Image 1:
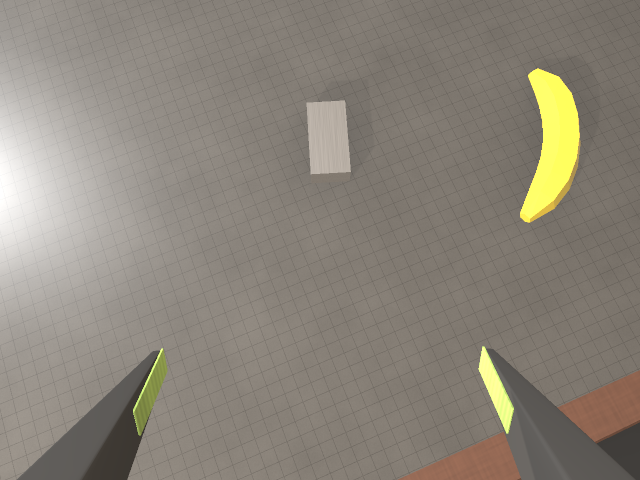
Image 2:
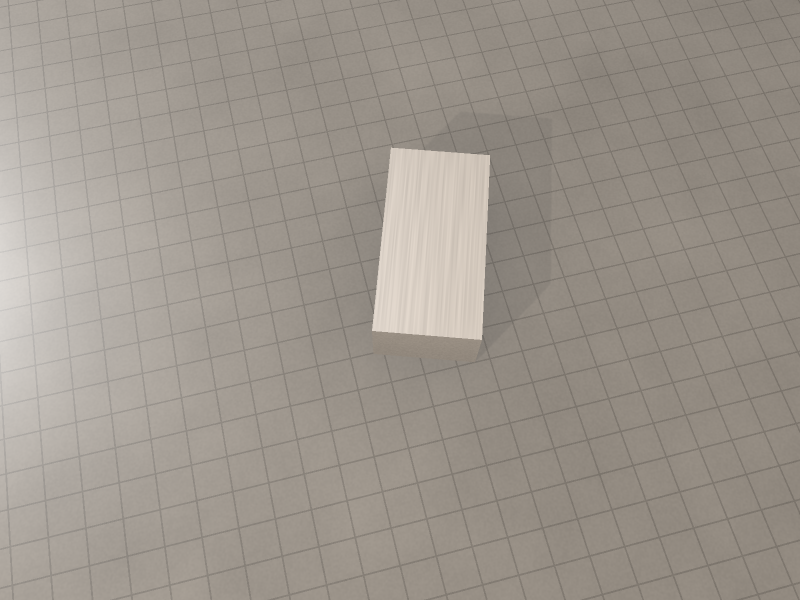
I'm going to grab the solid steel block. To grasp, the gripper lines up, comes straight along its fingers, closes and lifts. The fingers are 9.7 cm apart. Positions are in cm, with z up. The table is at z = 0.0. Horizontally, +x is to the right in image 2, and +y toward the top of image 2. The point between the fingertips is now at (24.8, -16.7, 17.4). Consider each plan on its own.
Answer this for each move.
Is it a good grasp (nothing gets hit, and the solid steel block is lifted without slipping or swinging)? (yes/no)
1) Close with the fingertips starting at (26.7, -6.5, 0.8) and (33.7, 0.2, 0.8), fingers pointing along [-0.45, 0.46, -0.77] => no
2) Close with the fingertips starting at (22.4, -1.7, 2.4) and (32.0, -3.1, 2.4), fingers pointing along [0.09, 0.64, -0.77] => no
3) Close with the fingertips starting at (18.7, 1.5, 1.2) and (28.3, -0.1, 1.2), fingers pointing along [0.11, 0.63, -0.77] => no
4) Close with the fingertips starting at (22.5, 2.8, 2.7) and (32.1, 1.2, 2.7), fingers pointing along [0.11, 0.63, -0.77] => no
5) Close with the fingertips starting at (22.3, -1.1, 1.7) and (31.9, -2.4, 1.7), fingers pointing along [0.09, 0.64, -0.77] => yes
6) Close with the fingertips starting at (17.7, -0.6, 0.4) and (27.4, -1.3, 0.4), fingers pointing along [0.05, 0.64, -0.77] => no
